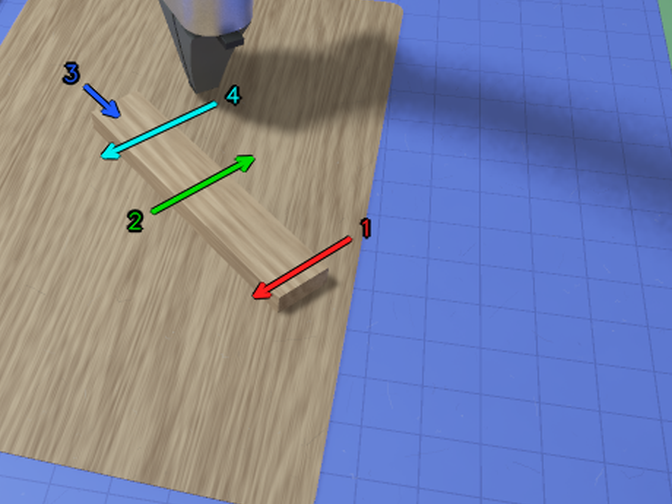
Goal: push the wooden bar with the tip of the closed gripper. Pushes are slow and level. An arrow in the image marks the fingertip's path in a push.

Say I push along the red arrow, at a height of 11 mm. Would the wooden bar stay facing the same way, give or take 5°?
No.
